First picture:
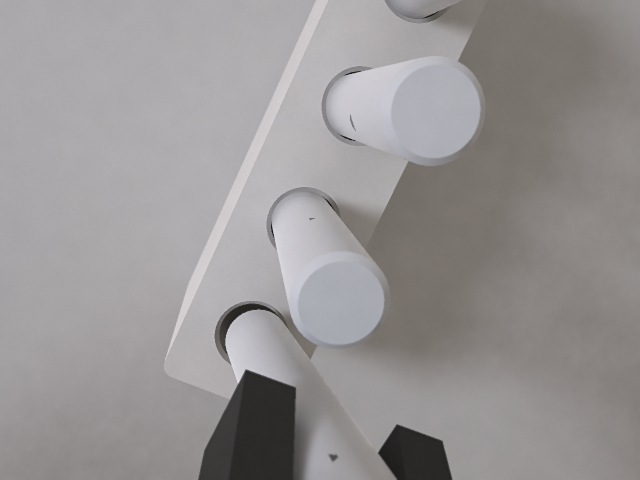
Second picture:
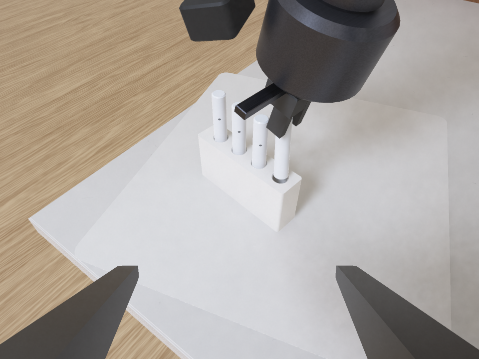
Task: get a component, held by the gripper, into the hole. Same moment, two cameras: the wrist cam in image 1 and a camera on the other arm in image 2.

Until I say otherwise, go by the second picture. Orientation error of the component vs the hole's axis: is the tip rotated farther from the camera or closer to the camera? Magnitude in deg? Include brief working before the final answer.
If it were straight, the component would be seen about 44° from end-on
It's seen about 53° from end-on
Its tail end leans 53 - 44 = 9° farther from the camera, so its tip points closer to the camera
Final answer: Closer, 9°
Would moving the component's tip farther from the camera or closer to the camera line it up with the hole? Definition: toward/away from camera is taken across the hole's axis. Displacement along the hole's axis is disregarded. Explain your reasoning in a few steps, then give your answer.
The second picture: tip at (280, 175), hole at (280, 177)
The first picture: tip at (256, 338), hole at (251, 335)
Let g be the gap along the axis, d the offset away from the second picture's camera, and s the offset to the right in the second picture
s ≈ 0.5 mm
In the second picture it looks 1.3 mm out along the axis: 0.69 g + 0.72 d = 1.3
In the first picture it looks 0.9 mm across the axis (right is positive): 0.99 d + 0.17 s = 0.9
Solving: g = 1.0 mm, d = 0.8 mm
Final answer: Closer
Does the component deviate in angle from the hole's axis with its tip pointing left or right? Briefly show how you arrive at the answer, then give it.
Tip at (280, 175)
30 mm back along its center line: (282, 148)
If it were straight, that would be at (284, 151)
The difference has a component of 1.8 px left
At about 1.18 px/mm, that's 1.8 / 1.18 = 1.5 mm
Its tail end leans asin(1.5 / 30) = 3° that way, so its tip points right
Final answer: Right
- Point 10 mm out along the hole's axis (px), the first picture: (252, 354)
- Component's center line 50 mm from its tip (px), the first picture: (311, 444)
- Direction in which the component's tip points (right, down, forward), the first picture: [-0.24, -0.14, 0.96]
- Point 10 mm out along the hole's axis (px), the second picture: (281, 169)
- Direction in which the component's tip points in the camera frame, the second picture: [0.03, 0.79, 0.62]
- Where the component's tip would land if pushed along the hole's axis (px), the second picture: (280, 176)
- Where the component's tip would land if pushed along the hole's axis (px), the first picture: (256, 337)
